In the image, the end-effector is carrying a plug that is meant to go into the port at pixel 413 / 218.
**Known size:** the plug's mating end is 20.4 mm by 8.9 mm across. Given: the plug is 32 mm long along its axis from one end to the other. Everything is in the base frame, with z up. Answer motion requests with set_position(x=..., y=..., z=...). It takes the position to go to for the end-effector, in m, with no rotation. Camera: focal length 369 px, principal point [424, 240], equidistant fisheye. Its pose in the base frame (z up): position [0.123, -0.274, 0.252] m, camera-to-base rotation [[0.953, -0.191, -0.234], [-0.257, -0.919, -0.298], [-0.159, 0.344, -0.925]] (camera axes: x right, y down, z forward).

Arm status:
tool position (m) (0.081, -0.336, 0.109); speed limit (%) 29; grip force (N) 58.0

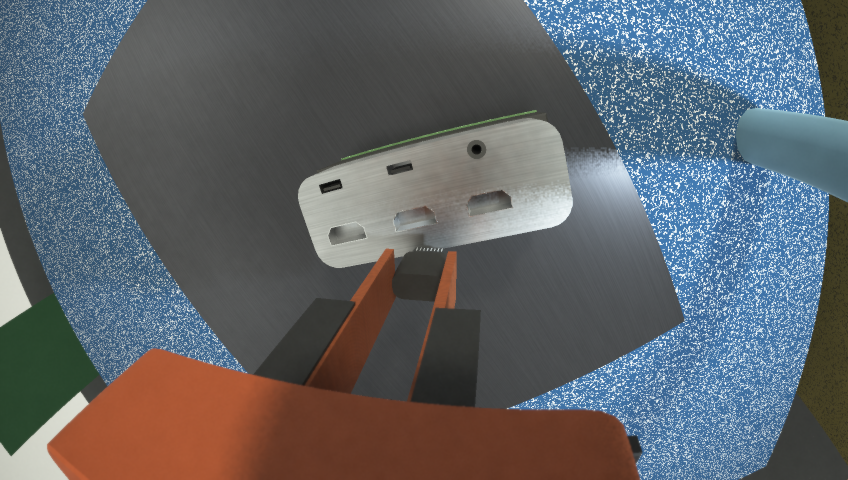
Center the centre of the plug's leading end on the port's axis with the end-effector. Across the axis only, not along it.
set_position(x=0.078, y=-0.316, z=0.109)
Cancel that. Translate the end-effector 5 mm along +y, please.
set_position(x=0.081, y=-0.331, z=0.109)
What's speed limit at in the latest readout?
29%
